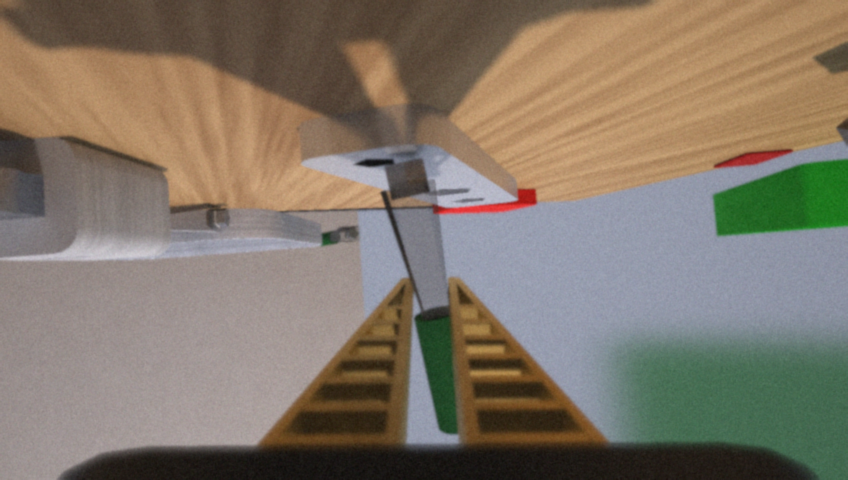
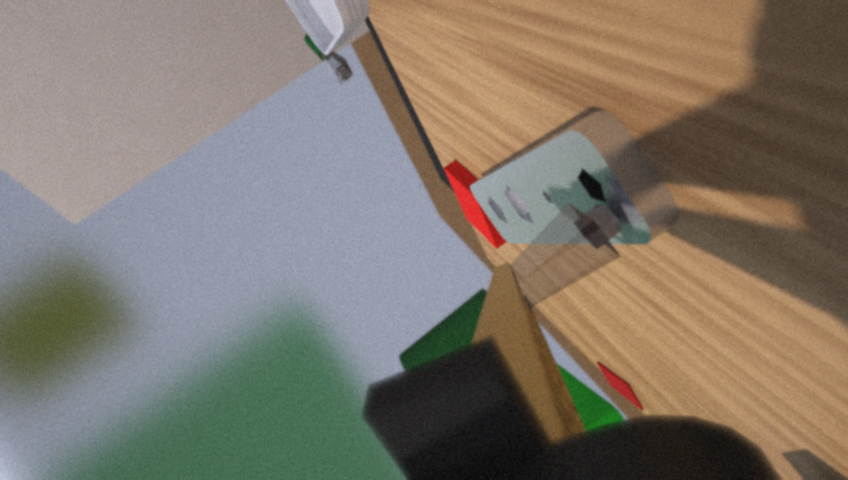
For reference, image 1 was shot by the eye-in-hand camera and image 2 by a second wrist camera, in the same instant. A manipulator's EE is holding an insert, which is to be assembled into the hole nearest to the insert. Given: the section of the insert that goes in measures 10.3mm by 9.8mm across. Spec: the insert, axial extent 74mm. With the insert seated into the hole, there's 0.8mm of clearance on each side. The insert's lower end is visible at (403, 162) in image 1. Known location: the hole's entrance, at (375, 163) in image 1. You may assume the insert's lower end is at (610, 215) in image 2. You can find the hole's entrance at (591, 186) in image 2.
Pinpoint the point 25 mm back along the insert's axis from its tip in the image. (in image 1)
(423, 253)
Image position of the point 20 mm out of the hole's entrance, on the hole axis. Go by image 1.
(380, 235)
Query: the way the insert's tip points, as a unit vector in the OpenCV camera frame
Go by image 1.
[-0.21, -0.97, -0.12]
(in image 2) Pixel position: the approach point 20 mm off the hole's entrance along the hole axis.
(536, 225)
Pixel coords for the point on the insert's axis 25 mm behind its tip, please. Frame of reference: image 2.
(541, 270)
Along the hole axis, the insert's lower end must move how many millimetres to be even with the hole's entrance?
1.6 mm
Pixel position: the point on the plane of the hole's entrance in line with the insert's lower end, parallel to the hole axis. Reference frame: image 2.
(614, 212)
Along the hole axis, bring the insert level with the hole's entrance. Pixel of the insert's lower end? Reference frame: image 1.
(403, 156)
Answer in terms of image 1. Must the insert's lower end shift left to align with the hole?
Yes
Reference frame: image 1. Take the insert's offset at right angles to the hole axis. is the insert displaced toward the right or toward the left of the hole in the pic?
toward the right
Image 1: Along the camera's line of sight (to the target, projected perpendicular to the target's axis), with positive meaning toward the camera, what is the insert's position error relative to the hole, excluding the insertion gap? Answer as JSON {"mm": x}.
{"mm": 6.4}
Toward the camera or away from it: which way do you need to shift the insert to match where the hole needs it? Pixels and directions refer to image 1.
Away
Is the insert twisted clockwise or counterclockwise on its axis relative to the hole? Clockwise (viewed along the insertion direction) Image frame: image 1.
Clockwise
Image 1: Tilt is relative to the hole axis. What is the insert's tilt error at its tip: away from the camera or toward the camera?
The tip is off by 9.0° toward the camera.
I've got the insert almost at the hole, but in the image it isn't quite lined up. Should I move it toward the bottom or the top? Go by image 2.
top
